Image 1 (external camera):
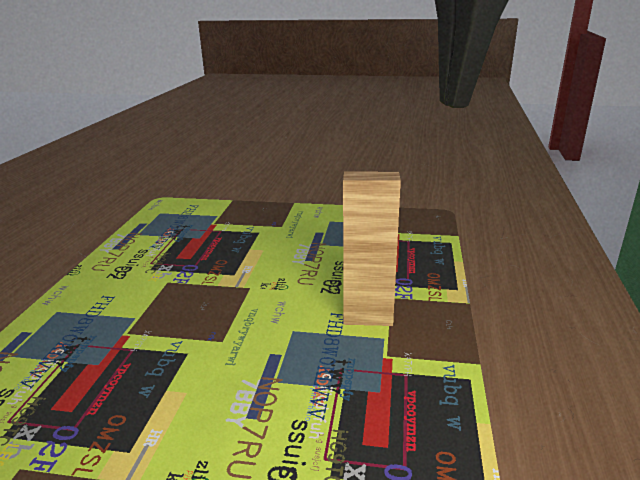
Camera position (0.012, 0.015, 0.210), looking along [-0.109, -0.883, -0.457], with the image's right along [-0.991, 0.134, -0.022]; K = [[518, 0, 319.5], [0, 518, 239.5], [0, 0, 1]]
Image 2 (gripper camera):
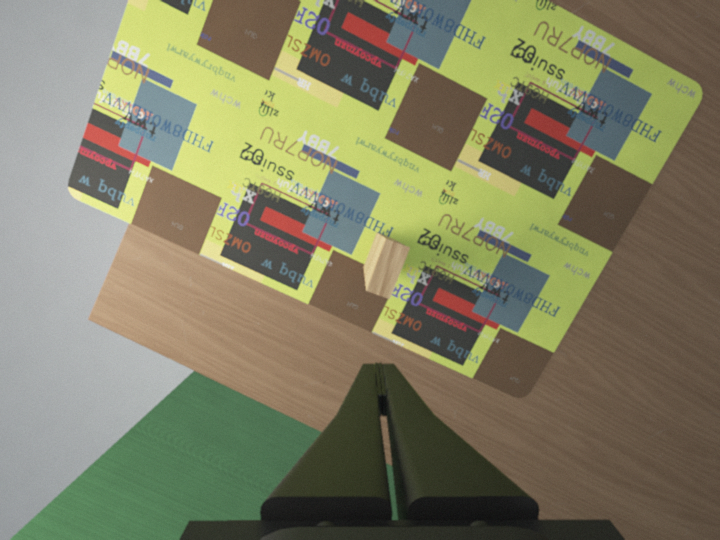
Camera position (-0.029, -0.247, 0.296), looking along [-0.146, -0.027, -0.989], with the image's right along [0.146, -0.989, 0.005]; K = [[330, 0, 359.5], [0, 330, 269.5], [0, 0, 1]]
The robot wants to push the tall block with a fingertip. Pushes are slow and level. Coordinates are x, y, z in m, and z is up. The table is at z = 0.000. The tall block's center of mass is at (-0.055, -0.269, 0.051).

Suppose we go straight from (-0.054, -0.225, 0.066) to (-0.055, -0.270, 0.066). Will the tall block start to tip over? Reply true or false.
true
